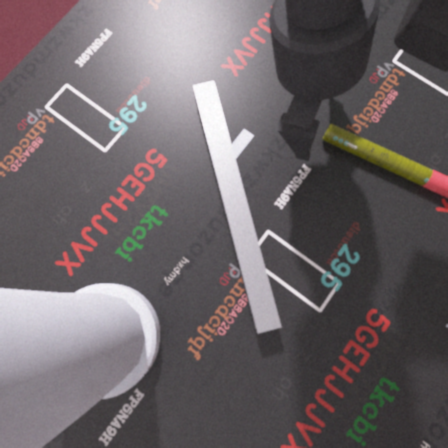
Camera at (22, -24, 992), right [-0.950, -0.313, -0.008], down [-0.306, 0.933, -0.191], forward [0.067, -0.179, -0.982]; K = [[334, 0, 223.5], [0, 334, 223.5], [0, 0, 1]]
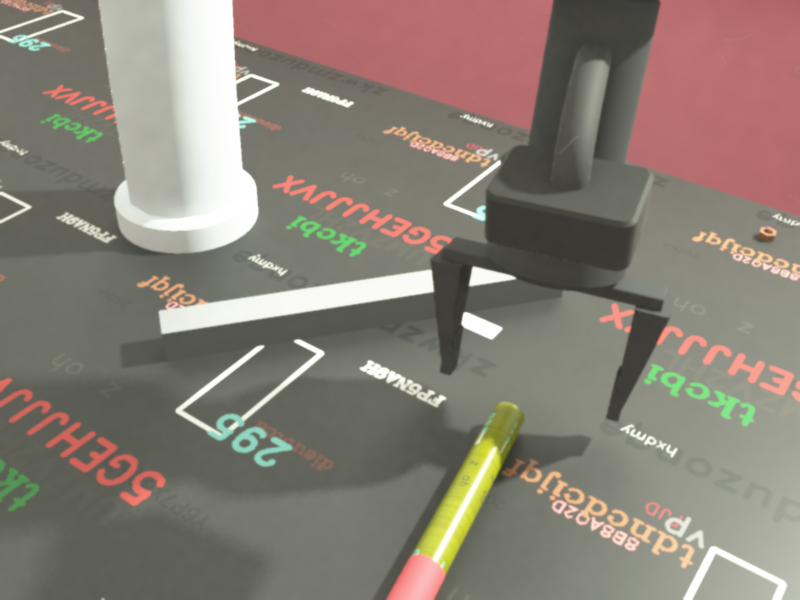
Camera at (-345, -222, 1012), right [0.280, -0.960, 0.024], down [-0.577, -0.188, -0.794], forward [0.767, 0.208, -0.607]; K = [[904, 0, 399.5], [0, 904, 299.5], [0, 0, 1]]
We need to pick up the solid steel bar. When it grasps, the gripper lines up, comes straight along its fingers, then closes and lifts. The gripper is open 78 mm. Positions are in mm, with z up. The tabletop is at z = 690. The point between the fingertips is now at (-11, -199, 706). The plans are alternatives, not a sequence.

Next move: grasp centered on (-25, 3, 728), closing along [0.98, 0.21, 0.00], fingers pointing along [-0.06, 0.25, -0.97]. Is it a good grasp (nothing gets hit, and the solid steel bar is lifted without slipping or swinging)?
No

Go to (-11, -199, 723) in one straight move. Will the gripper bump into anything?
No.

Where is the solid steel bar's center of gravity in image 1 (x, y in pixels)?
(233, 200)

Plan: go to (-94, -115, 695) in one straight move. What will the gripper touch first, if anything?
The marker

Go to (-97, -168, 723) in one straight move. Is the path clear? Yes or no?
Yes

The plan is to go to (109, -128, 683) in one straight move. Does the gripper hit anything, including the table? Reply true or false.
true

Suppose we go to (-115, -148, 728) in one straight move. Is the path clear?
Yes

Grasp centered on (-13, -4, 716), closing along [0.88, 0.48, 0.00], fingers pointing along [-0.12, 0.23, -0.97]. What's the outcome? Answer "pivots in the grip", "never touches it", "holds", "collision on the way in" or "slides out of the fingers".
never touches it

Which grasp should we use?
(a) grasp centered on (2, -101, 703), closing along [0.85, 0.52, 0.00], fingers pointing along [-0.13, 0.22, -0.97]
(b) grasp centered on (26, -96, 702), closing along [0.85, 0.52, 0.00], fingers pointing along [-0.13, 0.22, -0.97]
(b)

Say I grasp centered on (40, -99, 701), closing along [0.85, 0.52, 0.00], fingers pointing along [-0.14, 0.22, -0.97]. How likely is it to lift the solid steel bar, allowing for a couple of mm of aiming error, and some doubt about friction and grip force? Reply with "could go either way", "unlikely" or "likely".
likely

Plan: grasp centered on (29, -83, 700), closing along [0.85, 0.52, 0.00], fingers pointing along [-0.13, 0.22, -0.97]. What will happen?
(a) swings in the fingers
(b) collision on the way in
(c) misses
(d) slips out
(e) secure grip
e

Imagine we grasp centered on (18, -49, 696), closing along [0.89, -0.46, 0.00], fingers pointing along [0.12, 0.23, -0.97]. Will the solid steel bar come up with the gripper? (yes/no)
no

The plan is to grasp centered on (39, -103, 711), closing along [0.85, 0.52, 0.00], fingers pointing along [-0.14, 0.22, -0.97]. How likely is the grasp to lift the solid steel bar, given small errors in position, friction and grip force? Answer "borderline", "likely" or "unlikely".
borderline
